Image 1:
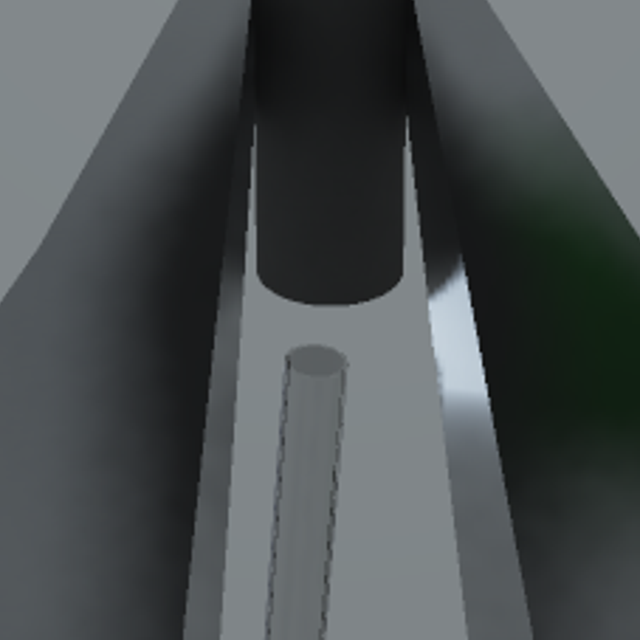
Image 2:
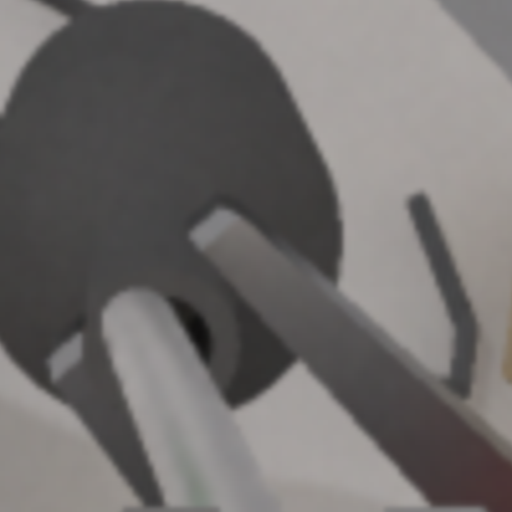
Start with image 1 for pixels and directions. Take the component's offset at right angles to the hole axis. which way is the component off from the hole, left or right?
left
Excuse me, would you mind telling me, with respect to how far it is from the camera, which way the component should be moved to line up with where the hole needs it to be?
Nearer the camera
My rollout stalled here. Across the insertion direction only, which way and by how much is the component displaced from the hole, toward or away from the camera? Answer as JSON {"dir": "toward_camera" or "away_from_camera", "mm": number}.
{"dir": "away_from_camera", "mm": 4.2}
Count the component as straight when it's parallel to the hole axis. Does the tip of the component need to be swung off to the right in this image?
No.
